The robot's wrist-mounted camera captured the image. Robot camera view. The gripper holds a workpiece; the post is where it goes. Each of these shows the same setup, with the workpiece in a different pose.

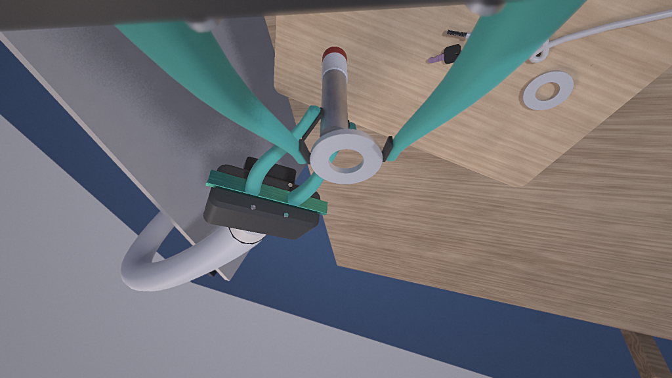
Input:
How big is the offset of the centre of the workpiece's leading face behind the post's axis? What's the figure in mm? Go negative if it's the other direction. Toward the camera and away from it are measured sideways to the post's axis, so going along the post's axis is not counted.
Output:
+12

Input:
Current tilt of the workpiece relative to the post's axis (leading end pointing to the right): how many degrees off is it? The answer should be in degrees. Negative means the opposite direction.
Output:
+0.2

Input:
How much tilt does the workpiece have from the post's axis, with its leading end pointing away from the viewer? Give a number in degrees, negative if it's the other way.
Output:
+5.1
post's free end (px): (334, 136)
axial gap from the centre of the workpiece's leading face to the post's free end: 6 mm

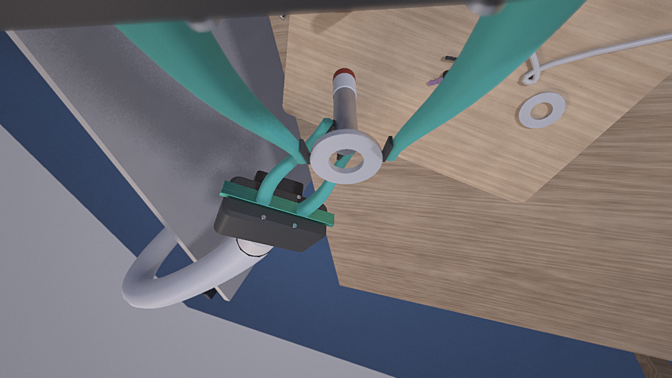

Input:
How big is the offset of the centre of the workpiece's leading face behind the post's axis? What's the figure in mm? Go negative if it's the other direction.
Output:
0

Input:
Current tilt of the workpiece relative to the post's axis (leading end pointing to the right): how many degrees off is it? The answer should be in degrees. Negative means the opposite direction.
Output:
0.0

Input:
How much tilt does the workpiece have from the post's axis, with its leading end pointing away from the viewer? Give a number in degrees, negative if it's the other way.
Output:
0.0
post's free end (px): (345, 145)
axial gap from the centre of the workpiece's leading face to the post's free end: 10 mm
